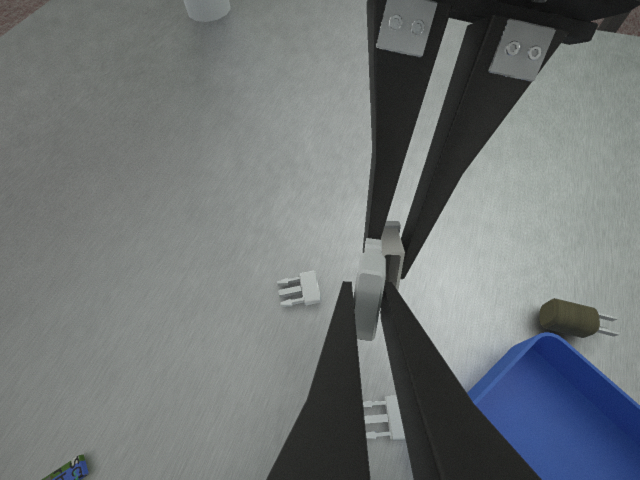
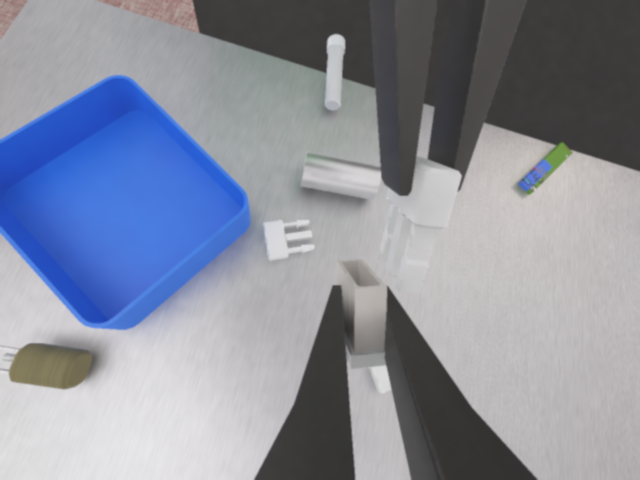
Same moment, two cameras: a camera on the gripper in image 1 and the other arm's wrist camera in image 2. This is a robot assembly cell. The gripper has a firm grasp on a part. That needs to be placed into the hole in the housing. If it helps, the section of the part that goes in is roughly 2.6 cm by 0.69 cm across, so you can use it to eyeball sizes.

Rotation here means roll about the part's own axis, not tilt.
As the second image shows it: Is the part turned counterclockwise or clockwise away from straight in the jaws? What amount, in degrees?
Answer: Clockwise, 5 degrees
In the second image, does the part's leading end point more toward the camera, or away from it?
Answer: Away
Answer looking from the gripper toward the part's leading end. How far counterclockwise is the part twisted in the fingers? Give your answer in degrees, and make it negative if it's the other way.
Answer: -5
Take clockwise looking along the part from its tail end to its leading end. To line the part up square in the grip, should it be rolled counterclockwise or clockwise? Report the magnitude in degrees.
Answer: Counterclockwise, 5 degrees
